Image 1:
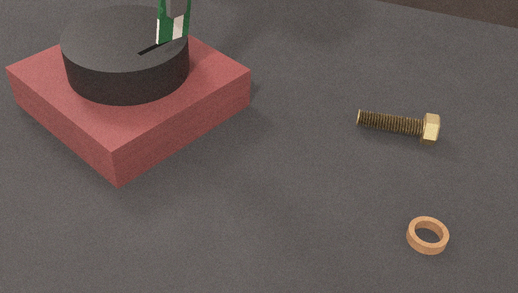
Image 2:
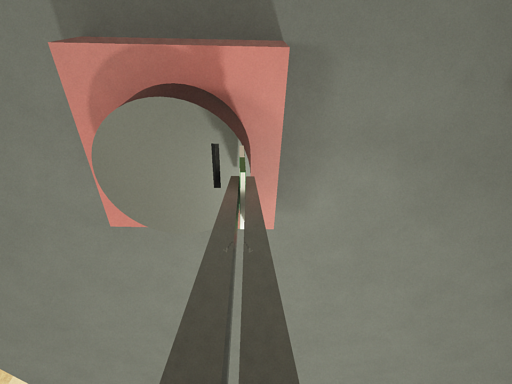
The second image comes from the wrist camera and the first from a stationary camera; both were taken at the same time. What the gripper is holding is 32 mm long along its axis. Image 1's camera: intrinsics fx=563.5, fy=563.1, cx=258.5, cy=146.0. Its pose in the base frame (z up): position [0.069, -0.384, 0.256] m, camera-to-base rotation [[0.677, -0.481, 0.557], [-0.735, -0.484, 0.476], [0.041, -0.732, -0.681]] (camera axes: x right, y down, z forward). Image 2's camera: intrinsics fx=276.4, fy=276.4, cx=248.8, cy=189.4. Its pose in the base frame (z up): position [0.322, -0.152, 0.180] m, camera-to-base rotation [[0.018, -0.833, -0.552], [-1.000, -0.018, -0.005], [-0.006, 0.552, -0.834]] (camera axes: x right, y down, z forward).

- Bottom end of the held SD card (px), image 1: [172, 39]
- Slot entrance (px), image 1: [154, 46]
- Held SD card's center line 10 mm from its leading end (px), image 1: [173, 24]
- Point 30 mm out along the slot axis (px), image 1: [150, 3]
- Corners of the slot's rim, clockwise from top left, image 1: [136, 53], [168, 37], [172, 40], [140, 55]
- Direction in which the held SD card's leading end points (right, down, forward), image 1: [-0.16, 0.77, 0.62]
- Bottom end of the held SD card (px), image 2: [241, 170]
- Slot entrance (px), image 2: [216, 166]
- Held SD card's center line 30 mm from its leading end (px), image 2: [242, 199]
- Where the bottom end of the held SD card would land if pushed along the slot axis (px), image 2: [242, 160]
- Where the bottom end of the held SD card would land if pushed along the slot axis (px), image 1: [173, 52]
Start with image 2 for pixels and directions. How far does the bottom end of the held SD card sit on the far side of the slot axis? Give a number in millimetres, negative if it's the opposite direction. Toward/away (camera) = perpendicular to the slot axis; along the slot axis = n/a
-5.8
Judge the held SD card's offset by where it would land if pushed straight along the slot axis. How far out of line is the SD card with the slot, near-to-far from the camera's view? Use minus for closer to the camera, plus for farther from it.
-5.8 mm
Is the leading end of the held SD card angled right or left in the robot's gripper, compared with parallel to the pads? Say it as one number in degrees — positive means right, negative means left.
-2.3
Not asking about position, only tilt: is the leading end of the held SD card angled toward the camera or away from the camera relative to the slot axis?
Away
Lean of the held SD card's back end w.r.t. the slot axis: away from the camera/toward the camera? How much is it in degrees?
Toward, 8.1 deg
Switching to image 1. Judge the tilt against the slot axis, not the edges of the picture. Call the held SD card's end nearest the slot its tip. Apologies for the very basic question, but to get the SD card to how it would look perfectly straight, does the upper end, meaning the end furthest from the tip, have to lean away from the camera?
No
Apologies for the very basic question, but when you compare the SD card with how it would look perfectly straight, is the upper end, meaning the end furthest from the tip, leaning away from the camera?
Yes
